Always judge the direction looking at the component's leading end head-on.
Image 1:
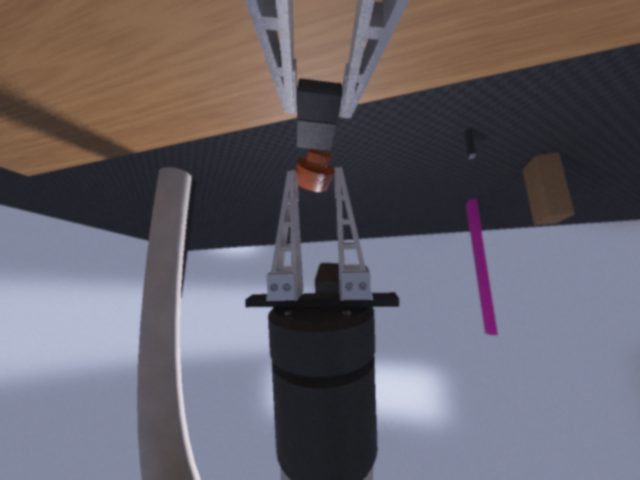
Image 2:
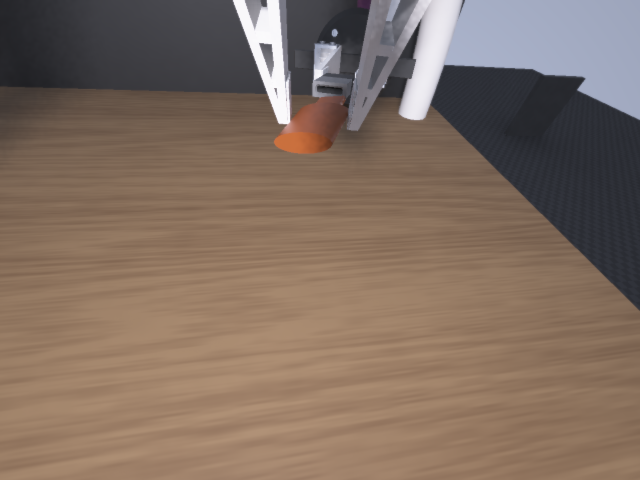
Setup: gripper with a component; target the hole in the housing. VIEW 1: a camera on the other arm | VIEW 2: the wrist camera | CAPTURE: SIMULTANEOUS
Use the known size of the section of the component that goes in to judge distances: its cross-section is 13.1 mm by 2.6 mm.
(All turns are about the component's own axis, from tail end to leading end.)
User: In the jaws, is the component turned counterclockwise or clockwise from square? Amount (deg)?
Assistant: clockwise, 14°
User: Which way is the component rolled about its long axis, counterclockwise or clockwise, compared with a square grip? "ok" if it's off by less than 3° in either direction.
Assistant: clockwise
